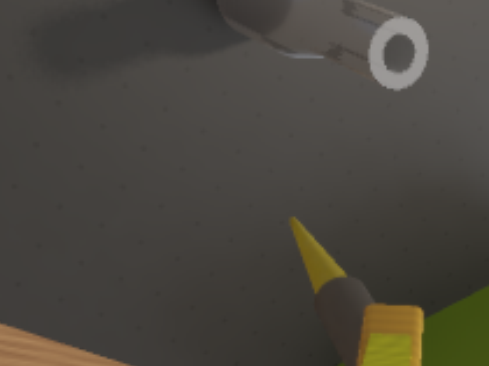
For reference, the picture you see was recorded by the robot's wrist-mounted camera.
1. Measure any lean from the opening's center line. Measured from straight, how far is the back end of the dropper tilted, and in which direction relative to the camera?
5°, toward the camera
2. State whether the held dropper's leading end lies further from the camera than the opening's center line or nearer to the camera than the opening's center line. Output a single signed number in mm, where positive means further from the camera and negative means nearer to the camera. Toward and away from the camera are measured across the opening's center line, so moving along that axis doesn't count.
-19.3
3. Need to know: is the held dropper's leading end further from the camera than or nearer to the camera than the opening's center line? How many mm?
nearer, 19.3 mm
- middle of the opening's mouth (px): x=399, y=53
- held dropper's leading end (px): x=292, y=220
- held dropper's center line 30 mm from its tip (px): x=345, y=309
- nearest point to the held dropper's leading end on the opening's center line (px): x=463, y=81
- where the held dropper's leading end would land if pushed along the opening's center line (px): x=241, y=179
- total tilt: 12°
